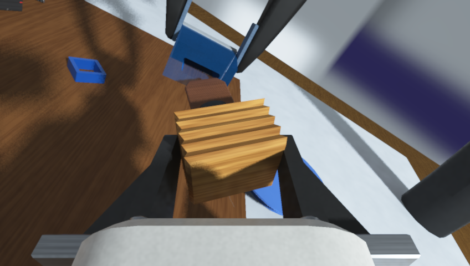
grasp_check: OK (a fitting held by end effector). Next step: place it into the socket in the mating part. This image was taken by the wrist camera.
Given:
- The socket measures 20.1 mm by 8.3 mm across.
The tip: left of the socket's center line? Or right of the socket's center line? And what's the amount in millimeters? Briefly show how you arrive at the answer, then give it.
Tip at [203, 84], socket at [199, 72]
Gap along the axis ≈ 9.8 mm
Pushed straight in, it lands at [204, 74]
Its miss has a component of 5.3 px right
Scale that way ≈ 1.97 px/mm
Offset = 5.3 / 1.97 = 2.7 mm
Answer: right, 2.7 mm
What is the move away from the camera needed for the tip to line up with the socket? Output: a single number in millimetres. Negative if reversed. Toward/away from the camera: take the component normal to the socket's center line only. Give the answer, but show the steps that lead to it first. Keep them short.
Tip at [203, 84], socket at [199, 72]
Gap along the axis ≈ 9.8 mm
Pushed straight in, it lands at [204, 74]
Its miss has a component of 0.3 px farther from the camera
Scale that way ≈ 1.74 px/mm
Offset = 0.3 / 1.74 = 0.2 mm
Answer: -0.2
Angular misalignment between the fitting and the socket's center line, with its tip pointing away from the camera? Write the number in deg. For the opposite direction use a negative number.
-3
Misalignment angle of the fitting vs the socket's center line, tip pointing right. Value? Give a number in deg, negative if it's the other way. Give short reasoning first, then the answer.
Tip at [203, 84]
50 mm back along its center line: [233, 166]
If it were straight, that would be at [190, 160]
The difference has a component of 44.0 px right
At about 2.8 px/mm, that's 44.0 / 2.8 = 15.7 mm
Its rear end leans asin(15.7 / 50) = 18° that way, so its tip points left
Answer: -18
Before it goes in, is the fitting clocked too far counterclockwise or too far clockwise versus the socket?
counterclockwise
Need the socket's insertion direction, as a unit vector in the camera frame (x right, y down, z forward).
[0.00, -0.68, 0.73]
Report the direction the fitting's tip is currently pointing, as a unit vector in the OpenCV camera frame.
[-0.29, -0.74, 0.61]
